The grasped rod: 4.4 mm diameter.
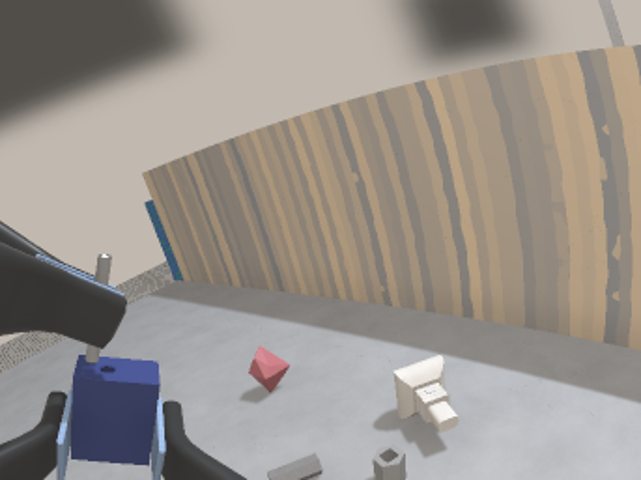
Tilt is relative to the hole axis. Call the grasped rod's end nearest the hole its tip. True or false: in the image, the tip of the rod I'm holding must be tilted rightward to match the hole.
True

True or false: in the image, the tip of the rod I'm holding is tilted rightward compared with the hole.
False

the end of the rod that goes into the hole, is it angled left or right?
left

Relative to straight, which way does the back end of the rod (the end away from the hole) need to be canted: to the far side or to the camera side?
Camera side

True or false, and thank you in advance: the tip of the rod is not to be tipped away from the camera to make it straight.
False

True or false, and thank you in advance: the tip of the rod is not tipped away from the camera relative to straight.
True

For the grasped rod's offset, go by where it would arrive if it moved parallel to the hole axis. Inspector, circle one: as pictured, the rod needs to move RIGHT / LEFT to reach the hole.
Right

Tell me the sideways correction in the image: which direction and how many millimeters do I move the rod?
Right, 6 mm
